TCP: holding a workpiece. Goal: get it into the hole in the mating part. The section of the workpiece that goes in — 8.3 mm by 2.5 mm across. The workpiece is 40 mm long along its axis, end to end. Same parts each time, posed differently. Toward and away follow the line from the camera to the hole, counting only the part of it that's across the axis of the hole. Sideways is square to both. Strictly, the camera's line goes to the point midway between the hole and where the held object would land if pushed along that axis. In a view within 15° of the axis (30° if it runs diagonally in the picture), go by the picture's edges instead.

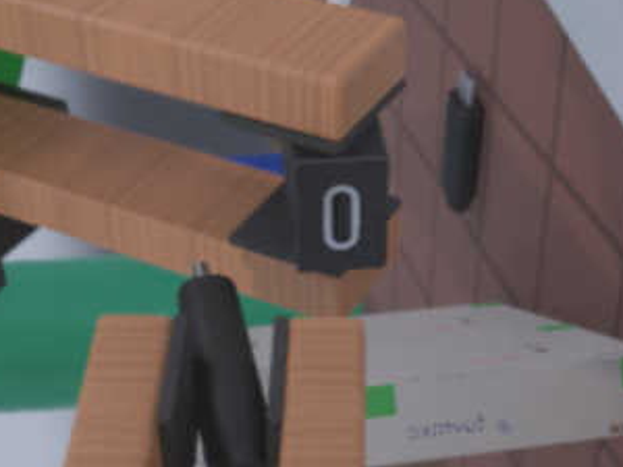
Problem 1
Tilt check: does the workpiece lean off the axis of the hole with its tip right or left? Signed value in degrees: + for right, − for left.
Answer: -7

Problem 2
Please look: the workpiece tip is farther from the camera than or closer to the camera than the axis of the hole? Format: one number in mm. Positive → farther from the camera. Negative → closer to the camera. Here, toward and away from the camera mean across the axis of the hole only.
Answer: 7.9

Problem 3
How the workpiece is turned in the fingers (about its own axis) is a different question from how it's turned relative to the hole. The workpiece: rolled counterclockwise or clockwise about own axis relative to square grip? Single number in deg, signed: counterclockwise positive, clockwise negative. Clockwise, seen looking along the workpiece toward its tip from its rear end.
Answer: 0

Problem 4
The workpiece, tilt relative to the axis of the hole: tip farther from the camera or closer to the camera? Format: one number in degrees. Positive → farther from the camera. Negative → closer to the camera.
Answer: 0

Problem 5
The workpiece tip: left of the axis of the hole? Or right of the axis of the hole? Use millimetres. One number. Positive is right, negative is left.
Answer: -20.2

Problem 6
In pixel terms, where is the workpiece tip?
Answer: (201, 284)

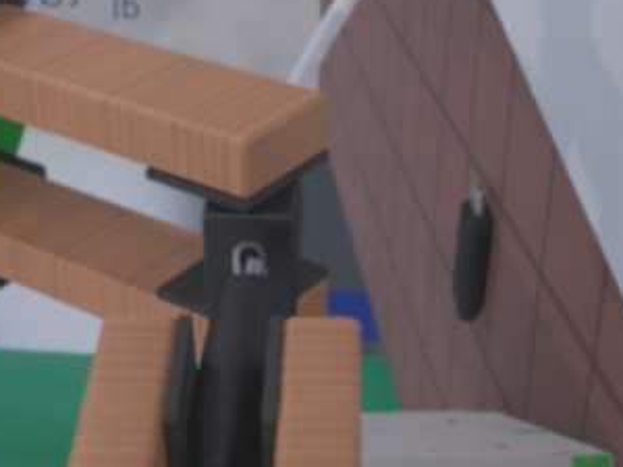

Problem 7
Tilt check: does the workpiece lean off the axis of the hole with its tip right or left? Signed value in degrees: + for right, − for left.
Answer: 2

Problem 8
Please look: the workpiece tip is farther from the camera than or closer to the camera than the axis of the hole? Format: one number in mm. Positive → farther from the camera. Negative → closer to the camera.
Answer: -1.6

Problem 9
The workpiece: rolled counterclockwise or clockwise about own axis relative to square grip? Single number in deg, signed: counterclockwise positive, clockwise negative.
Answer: 10

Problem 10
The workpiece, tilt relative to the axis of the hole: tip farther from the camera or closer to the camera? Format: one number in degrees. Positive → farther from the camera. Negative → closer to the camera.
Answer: -7

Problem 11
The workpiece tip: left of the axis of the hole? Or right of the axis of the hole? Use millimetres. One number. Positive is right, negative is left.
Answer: 1.4

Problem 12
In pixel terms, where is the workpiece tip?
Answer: (259, 280)

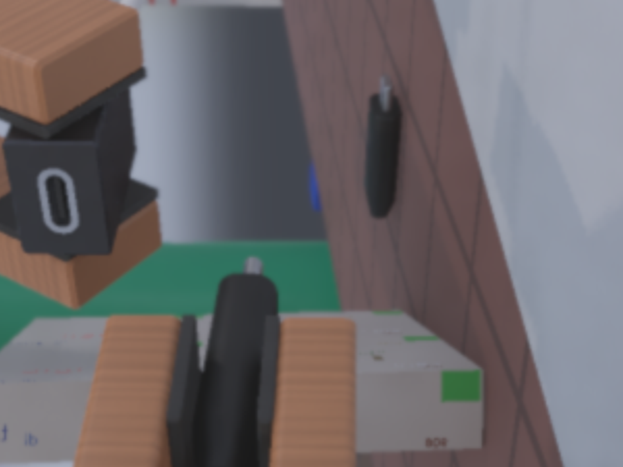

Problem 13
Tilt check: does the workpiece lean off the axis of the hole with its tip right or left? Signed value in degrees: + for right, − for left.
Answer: 2

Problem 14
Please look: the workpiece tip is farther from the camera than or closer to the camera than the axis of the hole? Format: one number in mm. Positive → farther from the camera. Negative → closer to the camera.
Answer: 2.7

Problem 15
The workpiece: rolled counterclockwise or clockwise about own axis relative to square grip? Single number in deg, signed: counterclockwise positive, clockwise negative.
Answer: 0

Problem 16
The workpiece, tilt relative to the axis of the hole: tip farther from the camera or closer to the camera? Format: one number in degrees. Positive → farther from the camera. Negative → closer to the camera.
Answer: -2

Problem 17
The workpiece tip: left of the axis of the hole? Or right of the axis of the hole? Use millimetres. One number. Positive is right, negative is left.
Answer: 28.5

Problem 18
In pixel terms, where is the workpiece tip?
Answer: (254, 279)

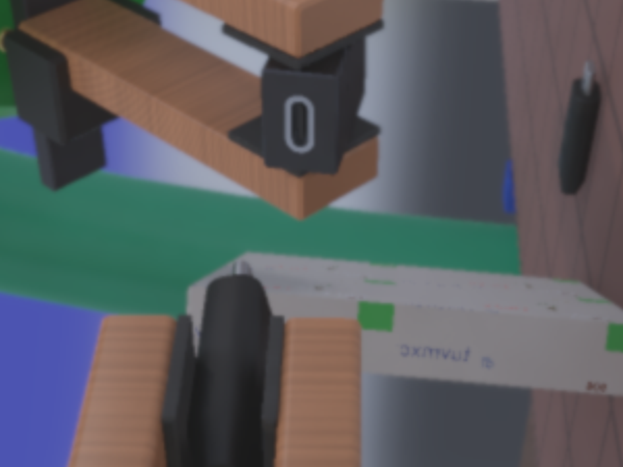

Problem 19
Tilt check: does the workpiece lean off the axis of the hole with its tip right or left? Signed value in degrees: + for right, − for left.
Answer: -9

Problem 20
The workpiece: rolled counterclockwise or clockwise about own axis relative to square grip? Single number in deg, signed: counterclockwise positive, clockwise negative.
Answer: 13

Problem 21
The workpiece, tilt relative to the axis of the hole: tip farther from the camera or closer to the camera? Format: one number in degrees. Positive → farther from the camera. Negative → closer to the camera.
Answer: 4

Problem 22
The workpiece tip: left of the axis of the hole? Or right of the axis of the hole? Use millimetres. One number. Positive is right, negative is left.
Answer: 1.6

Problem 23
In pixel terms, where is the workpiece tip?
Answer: (247, 282)

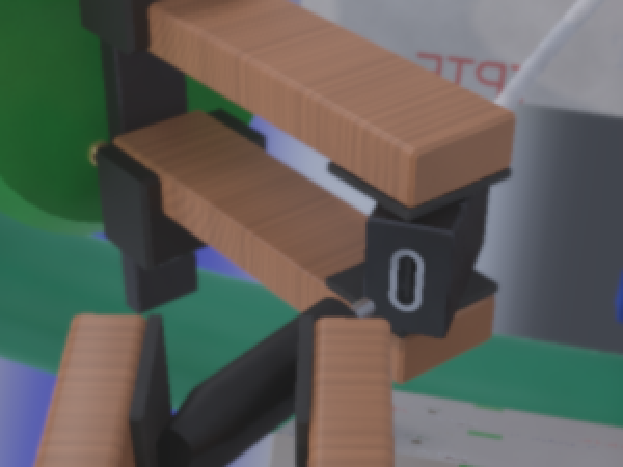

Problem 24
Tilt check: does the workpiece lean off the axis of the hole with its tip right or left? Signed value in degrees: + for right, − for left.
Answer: 18

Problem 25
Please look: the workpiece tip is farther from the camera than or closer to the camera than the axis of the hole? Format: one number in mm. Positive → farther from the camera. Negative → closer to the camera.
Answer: 1.7

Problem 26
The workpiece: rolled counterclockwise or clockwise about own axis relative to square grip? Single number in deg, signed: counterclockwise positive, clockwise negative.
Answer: -28

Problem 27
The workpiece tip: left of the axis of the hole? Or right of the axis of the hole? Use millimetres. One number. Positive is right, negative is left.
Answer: -3.6

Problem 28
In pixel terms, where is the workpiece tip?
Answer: (359, 318)

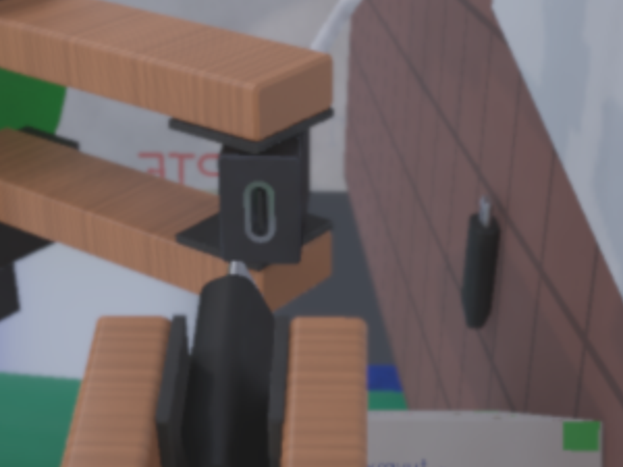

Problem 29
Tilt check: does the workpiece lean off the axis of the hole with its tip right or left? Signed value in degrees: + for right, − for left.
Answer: -4

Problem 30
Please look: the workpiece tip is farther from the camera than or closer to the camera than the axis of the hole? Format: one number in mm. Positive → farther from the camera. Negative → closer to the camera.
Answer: -1.5

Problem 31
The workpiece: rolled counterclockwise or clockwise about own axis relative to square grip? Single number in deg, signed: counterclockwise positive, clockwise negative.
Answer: 24

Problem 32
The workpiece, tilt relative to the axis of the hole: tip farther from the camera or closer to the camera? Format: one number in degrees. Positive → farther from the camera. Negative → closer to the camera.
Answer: -9

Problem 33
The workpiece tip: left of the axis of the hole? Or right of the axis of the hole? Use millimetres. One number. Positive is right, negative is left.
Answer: 0.2

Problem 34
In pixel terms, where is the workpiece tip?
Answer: (246, 282)

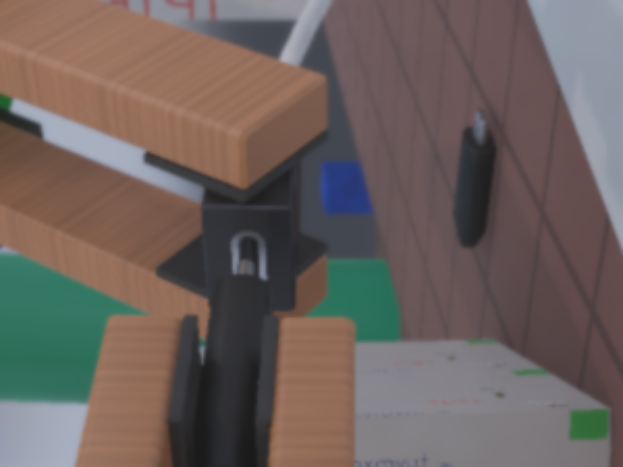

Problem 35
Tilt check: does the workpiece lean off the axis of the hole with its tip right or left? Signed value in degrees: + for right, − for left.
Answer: 0

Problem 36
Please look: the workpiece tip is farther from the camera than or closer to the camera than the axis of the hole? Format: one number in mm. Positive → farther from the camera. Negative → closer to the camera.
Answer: 0.0

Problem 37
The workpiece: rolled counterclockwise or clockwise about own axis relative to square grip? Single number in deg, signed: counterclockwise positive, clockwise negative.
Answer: 0

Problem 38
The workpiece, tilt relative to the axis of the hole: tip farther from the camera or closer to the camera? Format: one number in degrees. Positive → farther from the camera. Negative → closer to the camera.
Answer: 0

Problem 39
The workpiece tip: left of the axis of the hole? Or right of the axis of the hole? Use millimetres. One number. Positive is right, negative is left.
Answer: 0.0

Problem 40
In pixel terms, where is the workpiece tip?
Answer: (246, 282)

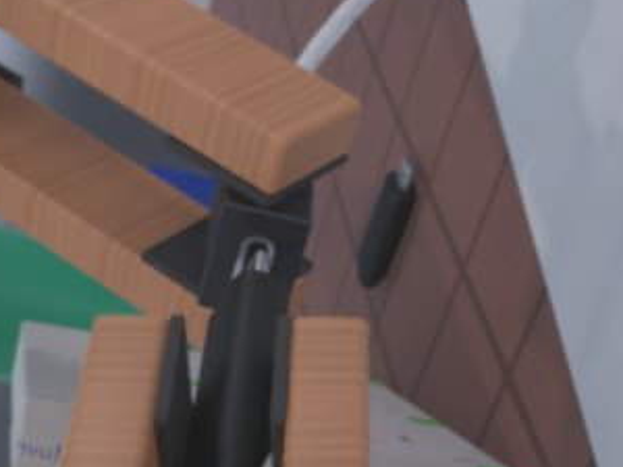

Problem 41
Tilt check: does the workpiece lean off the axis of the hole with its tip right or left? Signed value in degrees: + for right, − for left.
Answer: 2

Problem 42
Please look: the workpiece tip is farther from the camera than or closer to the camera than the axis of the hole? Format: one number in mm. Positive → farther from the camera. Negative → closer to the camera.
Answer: -1.7

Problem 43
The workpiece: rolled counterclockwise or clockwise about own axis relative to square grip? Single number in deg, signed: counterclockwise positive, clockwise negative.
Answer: -26

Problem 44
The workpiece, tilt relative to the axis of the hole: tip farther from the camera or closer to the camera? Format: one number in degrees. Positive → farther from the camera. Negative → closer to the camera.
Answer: -7

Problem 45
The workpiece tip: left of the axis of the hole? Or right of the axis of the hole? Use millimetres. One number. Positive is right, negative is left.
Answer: 0.1

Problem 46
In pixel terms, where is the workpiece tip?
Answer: (253, 270)
